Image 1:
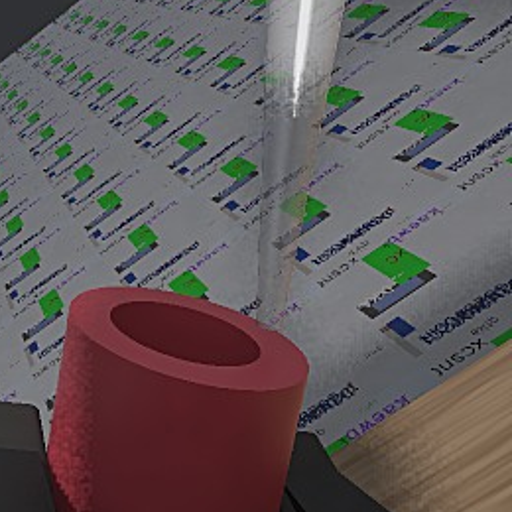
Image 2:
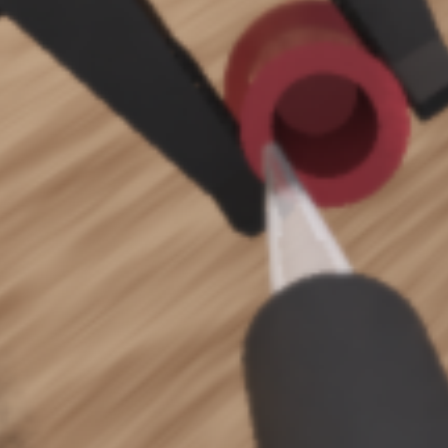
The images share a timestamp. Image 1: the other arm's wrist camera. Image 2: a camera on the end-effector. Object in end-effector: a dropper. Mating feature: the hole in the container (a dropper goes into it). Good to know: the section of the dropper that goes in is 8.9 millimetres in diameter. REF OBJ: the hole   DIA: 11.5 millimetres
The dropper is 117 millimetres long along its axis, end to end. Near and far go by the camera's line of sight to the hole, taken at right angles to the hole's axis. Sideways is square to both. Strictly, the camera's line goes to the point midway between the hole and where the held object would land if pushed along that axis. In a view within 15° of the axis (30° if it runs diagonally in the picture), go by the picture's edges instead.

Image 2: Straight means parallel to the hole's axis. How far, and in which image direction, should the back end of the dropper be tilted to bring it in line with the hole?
6° to the left
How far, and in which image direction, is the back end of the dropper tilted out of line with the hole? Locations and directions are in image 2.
6° to the right
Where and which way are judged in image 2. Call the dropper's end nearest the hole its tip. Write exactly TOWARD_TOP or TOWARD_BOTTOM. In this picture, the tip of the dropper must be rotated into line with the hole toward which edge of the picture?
TOWARD_BOTTOM
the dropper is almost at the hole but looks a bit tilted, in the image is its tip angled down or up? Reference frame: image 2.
its tip is angled up.
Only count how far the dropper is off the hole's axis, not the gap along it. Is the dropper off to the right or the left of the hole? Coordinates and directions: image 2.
It's off to the left.
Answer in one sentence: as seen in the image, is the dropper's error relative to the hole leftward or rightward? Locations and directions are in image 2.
Its error is leftward.
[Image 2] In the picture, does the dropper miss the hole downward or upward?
It misses downward in the picture.
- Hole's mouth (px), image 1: (182, 330)
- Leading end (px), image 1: (268, 328)
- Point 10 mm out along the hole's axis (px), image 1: (204, 212)
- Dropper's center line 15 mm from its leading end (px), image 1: (289, 141)
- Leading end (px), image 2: (271, 150)
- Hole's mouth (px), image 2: (324, 125)
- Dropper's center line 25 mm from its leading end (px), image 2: (296, 233)
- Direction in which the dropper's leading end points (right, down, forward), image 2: [0.07, -0.24, 0.97]
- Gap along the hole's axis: 1.5 mm
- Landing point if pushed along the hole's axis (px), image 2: (271, 149)
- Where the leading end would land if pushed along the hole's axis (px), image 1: (264, 345)
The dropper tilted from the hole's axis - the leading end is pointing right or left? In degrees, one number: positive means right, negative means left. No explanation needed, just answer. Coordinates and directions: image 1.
+4
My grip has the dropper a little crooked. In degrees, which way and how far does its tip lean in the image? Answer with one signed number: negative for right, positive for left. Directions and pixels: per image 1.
-4°
